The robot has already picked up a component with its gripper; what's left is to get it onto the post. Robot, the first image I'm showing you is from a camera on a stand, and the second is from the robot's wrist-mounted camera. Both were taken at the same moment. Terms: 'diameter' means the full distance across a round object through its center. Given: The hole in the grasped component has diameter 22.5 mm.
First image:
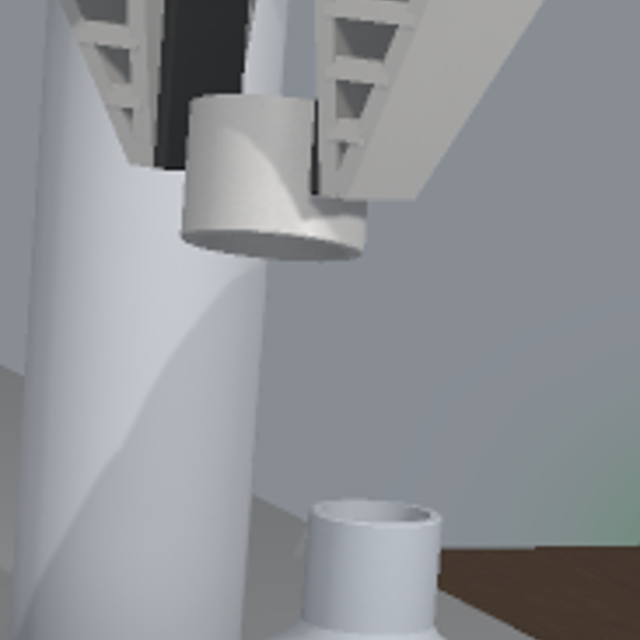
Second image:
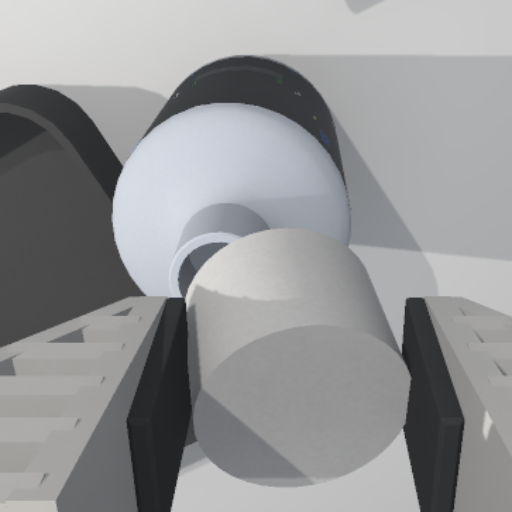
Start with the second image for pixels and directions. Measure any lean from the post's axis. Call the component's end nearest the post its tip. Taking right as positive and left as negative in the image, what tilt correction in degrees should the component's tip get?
11°

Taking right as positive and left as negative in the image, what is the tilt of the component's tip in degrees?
-11°

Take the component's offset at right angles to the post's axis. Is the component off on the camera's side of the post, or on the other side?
the camera's side

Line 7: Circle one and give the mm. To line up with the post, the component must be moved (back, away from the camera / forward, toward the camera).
Back, away from the camera, 15.9 mm

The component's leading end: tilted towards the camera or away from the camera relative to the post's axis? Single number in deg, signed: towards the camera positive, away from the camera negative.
10

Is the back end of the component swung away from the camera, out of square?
Yes
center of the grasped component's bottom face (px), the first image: [272, 247]
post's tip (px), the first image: [376, 511]
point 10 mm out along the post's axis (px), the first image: [381, 450]
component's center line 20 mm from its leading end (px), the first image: [282, 121]
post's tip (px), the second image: [220, 282]
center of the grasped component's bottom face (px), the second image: [279, 310]
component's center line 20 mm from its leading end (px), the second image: [303, 406]
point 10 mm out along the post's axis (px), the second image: [216, 304]
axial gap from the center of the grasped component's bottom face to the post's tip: 41.6 mm
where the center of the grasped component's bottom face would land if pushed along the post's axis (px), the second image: [283, 213]
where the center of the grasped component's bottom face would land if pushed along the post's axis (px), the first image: [253, 506]

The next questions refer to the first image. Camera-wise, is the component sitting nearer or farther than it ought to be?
nearer

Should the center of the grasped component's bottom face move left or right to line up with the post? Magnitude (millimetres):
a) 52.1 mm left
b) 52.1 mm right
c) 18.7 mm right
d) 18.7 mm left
c

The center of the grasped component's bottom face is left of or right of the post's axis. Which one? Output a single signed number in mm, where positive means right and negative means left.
-18.7
